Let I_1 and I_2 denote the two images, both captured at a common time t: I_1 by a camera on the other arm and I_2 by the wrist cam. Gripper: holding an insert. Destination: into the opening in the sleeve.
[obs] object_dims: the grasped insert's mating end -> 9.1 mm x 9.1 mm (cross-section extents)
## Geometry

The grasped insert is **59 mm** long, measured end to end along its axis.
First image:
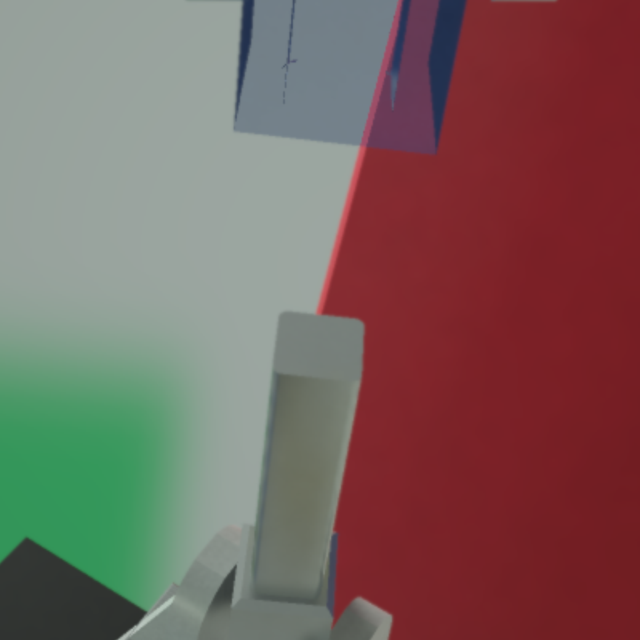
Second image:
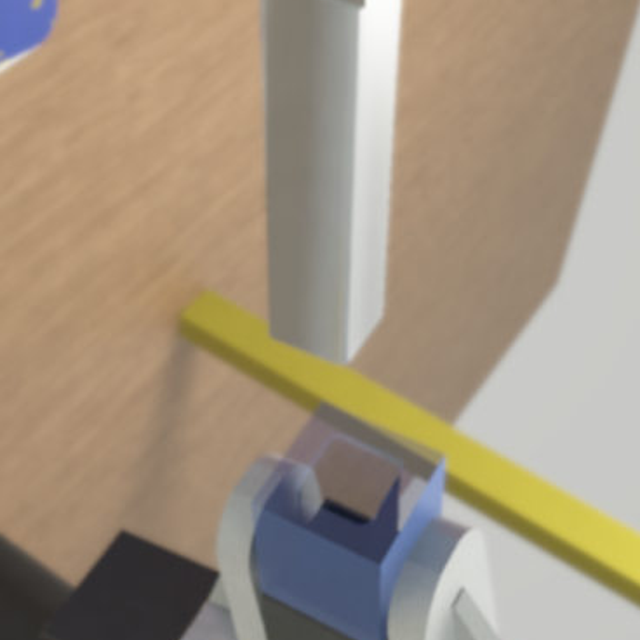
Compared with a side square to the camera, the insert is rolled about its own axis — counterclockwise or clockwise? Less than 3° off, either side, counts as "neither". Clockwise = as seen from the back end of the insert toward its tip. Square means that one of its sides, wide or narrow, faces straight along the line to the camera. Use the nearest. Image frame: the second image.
Clockwise

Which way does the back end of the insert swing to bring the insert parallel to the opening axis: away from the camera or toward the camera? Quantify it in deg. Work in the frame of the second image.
Toward, 4°

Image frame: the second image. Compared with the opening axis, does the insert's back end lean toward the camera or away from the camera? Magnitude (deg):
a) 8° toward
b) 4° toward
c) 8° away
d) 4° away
d

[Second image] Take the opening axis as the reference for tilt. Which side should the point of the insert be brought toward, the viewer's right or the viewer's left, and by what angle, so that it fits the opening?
The viewer's right, 2°

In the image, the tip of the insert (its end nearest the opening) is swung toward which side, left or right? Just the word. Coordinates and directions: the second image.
left

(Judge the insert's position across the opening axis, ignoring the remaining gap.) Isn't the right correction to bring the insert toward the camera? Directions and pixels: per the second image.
No

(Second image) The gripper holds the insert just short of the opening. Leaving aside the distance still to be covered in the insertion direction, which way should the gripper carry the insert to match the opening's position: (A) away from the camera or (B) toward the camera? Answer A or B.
A

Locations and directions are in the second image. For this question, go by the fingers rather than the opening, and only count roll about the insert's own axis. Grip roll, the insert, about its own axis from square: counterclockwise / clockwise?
Clockwise

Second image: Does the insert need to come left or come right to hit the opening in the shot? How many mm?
Right, 2.1 mm

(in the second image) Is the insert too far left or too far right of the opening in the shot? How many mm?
Left, 2.1 mm
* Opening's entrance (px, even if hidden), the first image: [338, 94]
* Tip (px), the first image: [319, 345]
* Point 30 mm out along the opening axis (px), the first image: [305, 344]
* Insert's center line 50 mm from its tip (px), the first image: [281, 605]
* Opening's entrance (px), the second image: [349, 478]
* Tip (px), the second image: [326, 323]
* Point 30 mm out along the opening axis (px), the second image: [346, 303]
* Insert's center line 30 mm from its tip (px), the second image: [330, 73]
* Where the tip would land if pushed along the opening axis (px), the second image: [331, 485]
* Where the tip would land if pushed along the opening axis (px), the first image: [352, 106]
